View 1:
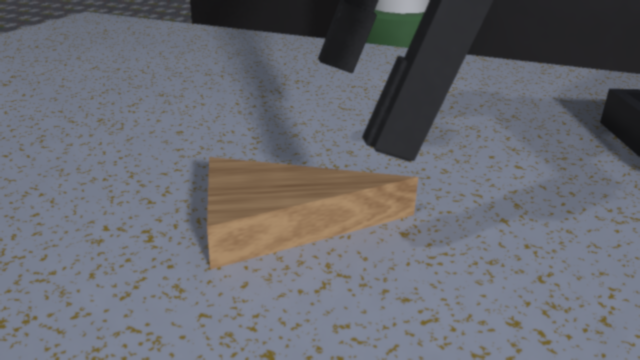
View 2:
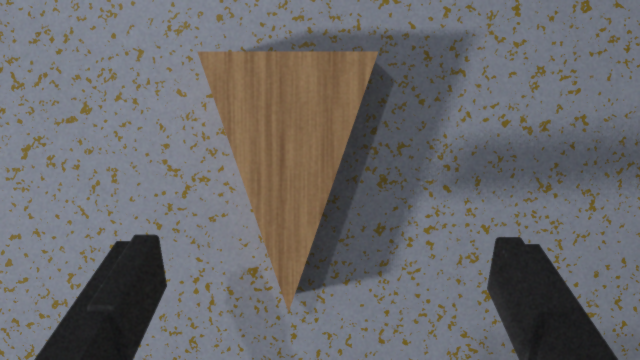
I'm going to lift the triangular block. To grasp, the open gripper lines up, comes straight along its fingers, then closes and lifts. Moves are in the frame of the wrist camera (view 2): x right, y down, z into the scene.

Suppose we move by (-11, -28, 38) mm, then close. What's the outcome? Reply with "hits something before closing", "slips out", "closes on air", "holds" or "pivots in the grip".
holds

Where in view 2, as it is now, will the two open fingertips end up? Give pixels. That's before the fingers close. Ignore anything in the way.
(165, 162) and (420, 163)

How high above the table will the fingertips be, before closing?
7 mm

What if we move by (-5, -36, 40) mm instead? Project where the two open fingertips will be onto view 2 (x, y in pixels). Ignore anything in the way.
(184, 137) and (436, 138)

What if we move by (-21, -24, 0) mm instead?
(82, 172) and (410, 173)

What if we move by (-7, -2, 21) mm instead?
(163, 243) and (445, 245)

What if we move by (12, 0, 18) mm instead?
(221, 251) and (509, 253)
